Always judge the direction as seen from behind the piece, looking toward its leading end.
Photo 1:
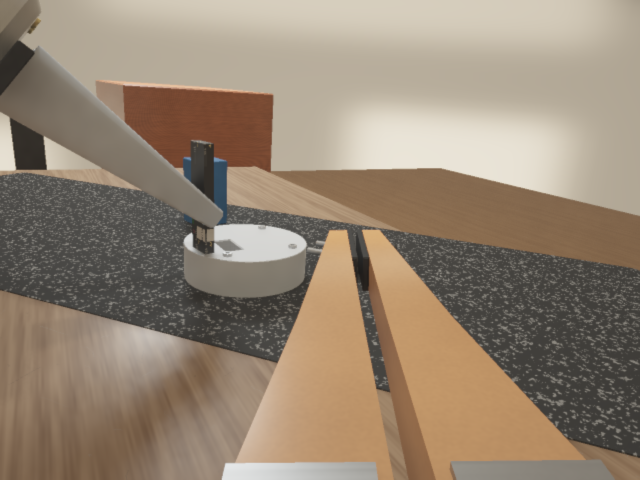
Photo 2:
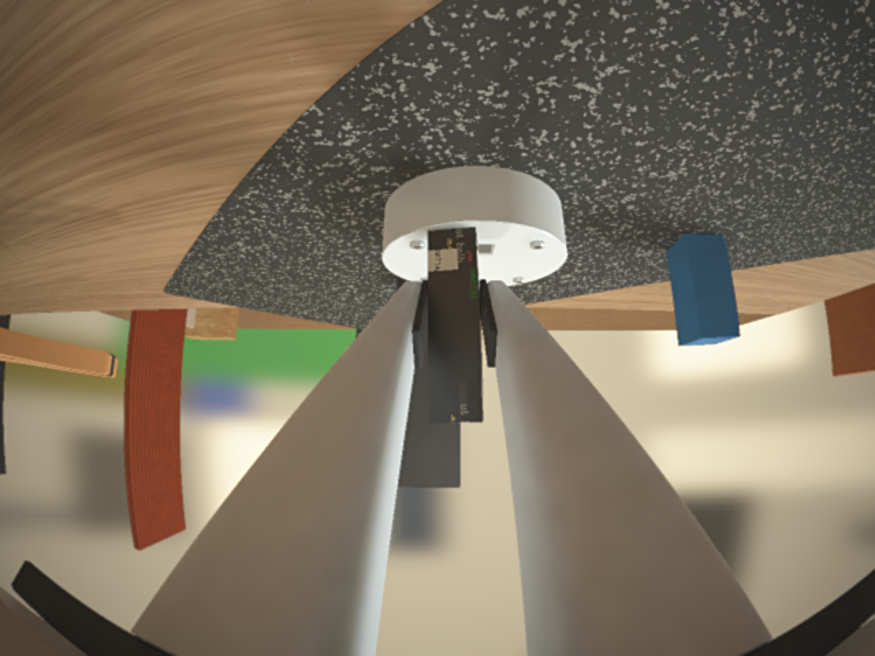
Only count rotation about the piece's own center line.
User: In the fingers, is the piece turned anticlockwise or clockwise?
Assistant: anticlockwise
